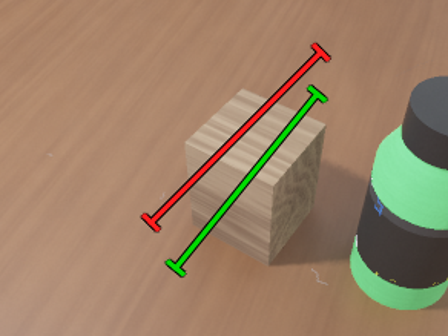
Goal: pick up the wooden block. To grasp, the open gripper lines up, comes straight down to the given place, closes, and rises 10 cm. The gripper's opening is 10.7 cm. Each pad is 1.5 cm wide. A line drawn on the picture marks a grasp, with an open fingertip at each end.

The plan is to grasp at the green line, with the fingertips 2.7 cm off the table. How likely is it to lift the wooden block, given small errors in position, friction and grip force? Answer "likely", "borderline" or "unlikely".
likely
